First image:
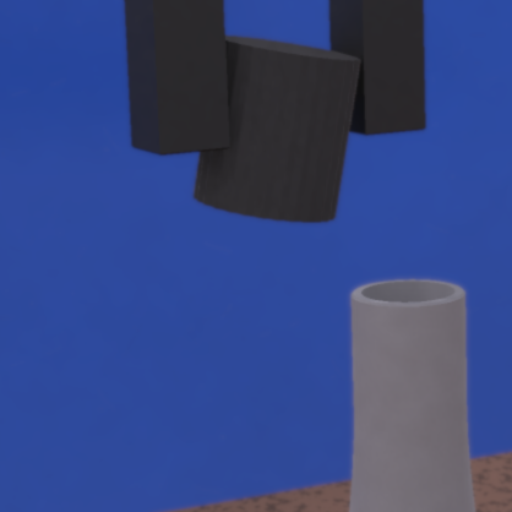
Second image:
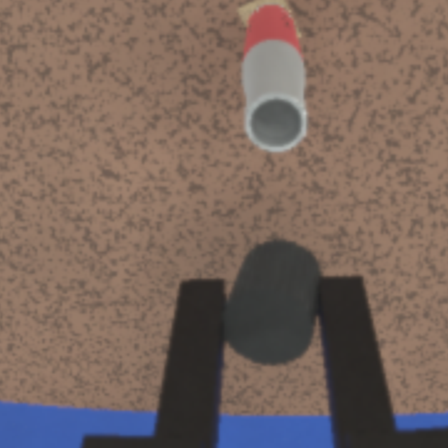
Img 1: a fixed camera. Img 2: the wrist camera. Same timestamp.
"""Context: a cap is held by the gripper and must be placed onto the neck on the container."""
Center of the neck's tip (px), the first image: [408, 291]
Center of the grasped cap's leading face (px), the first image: [264, 206]
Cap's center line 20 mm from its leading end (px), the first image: [284, 73]
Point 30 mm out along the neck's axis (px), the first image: [403, 60]
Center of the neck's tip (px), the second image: [276, 123]
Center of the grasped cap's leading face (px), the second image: [281, 276]
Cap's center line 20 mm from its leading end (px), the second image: [269, 319]
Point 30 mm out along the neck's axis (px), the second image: [279, 177]
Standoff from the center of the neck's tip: 5.6 mm
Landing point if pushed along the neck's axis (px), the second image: [280, 264]
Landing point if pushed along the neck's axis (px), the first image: [265, 244]
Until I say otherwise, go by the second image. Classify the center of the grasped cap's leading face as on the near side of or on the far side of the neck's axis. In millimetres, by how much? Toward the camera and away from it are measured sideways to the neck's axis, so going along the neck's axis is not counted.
Far side, 39.4 mm
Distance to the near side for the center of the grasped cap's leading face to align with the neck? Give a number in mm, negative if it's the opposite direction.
+39.4
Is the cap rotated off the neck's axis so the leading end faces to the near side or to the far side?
Far side
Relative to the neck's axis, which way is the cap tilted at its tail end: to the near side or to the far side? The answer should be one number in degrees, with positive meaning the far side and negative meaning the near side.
-5
